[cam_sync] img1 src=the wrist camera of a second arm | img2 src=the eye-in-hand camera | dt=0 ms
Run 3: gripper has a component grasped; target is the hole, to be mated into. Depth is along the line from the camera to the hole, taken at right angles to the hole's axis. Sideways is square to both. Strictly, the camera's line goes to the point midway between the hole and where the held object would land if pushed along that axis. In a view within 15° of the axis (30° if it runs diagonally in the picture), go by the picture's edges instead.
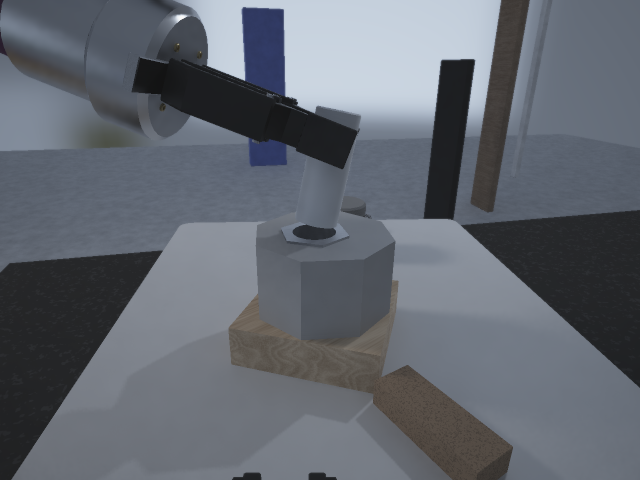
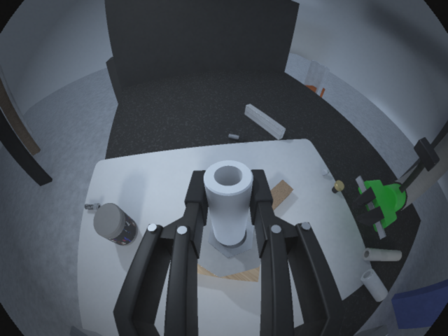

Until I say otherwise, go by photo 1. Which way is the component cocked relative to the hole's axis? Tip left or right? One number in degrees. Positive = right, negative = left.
-11
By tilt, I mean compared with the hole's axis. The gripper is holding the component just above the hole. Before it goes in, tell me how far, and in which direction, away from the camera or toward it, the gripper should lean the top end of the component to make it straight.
4 degrees, toward the camera
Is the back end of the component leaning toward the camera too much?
No
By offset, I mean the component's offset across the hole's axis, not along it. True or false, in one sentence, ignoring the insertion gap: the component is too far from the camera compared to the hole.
True, it is too far from the camera.
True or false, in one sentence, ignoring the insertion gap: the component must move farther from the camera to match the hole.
False, it must not move farther from the camera.
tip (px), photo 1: (316, 221)
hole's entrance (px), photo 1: (314, 231)
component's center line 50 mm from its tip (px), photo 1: (331, 146)
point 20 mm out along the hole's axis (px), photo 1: (314, 203)
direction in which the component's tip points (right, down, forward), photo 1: [-0.20, 0.93, 0.30]
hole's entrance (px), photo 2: (231, 233)
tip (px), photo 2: (229, 231)
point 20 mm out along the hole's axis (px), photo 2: (234, 227)
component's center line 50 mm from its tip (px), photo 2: (228, 199)
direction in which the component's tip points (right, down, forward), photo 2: [0.04, 0.74, 0.67]
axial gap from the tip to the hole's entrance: 6.6 mm
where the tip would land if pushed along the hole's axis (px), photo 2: (228, 232)
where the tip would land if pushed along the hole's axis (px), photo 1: (316, 230)
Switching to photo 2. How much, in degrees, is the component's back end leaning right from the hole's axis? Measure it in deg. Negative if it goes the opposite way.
-9
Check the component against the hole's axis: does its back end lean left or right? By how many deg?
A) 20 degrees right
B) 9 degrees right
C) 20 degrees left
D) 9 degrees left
D
